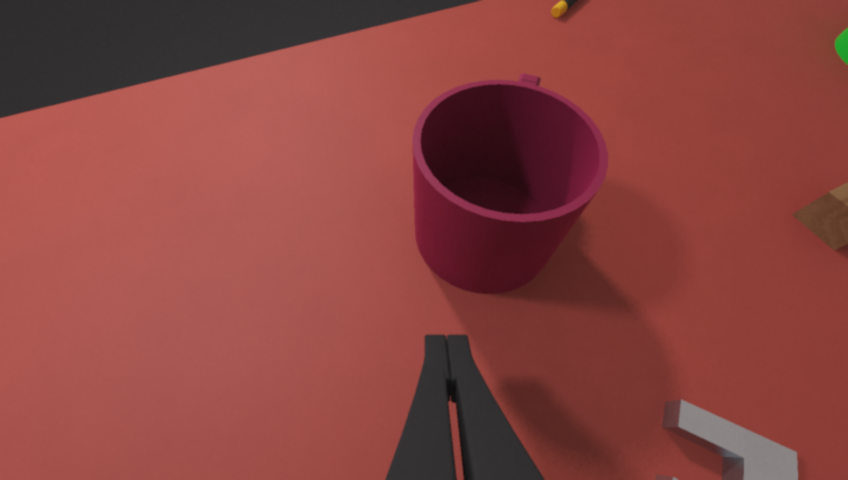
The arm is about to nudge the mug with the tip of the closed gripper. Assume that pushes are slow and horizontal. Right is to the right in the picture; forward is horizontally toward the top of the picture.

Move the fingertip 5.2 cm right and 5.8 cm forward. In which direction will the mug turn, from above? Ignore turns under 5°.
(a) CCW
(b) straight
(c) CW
a

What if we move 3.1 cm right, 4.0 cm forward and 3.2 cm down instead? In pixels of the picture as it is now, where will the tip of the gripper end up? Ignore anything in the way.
(496, 284)

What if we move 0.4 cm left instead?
(436, 345)

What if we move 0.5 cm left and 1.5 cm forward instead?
(432, 309)

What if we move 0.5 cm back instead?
(446, 358)

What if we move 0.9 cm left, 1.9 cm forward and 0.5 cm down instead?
(424, 303)

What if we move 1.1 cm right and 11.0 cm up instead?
(579, 144)
